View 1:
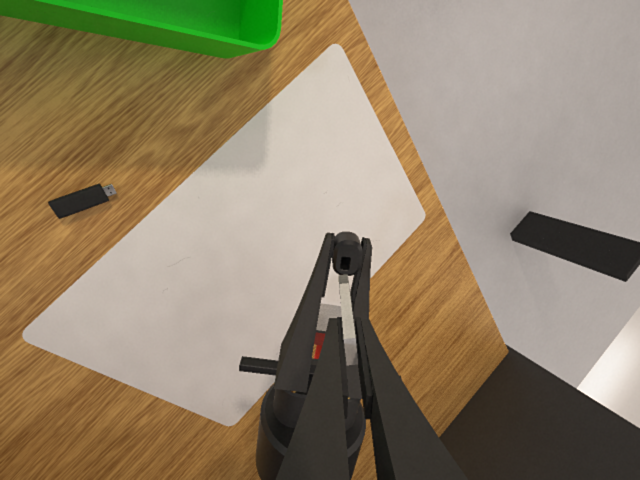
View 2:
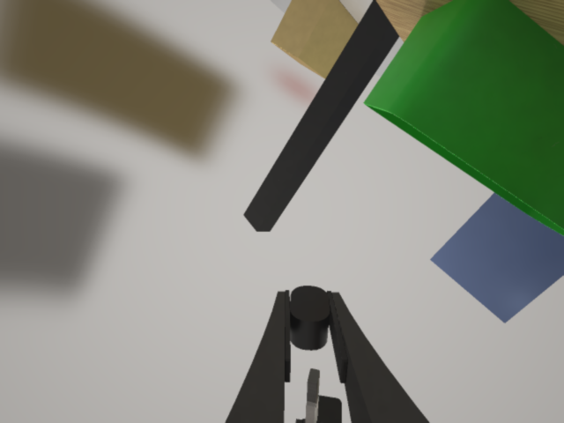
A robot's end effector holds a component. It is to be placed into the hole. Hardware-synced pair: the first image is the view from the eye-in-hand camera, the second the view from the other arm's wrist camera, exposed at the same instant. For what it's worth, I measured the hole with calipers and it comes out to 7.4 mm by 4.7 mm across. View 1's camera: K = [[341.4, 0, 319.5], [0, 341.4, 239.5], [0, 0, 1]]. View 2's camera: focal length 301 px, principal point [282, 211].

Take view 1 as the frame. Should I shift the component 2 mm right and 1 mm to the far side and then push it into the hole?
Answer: Not yet. Swing the component's rear end 2° to the near side, pivoting on its tip. Turn it 13° clockwise, as seen from its rear end. Then make that move, and guide it straight in.
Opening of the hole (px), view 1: [345, 263]
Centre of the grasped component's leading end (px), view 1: [343, 281]
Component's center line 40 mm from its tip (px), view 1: [349, 336]
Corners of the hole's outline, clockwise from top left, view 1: [341, 256], [350, 257], [348, 270], [340, 269]
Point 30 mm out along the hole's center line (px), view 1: [349, 291]
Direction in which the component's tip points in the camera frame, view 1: [0.01, -0.38, 0.93]
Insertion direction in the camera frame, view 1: [0.00, -0.34, 0.94]
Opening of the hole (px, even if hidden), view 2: [310, 337]
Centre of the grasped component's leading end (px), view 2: [313, 375]
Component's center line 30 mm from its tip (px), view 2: [311, 422]
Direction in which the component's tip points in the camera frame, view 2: [0.00, -0.93, -0.36]
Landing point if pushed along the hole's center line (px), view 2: [316, 336]
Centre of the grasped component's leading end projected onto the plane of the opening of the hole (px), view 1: [341, 261]
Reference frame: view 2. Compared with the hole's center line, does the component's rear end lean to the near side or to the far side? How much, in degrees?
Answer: Near side, 2°
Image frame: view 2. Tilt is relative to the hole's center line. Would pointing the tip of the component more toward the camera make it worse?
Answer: No
